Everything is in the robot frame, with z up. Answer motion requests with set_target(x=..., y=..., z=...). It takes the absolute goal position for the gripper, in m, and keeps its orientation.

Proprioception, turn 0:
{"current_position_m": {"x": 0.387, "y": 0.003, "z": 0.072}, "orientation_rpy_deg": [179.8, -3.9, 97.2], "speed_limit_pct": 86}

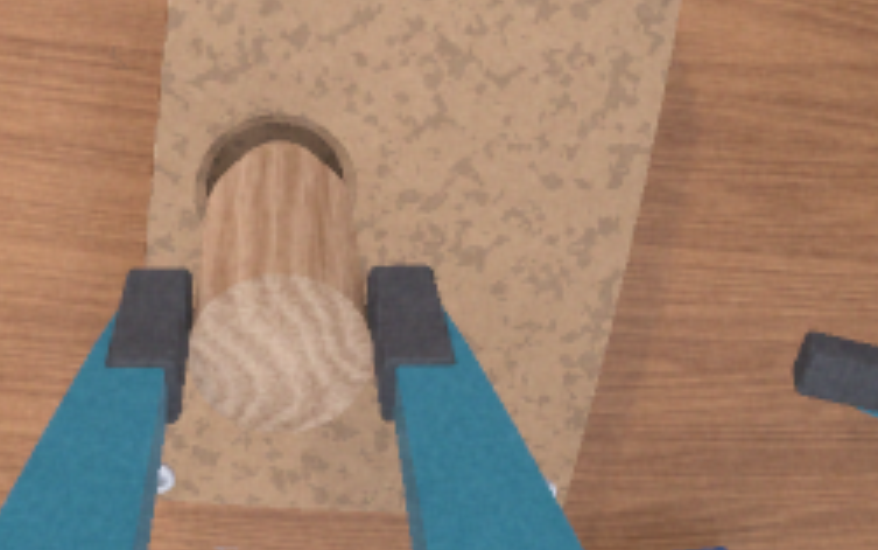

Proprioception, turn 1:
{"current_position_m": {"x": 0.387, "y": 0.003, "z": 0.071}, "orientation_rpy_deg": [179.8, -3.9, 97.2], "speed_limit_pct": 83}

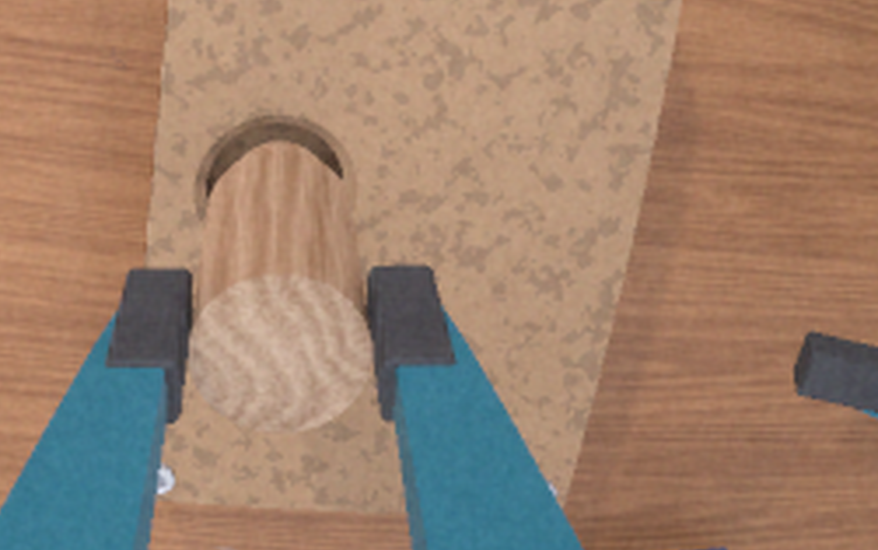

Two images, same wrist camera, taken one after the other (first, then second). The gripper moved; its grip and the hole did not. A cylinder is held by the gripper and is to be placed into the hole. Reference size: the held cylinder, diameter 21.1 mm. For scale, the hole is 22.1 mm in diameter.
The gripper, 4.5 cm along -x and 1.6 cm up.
set_target(x=0.342, y=0.003, z=0.087)

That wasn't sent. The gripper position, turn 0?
{"x": 0.387, "y": 0.003, "z": 0.072}
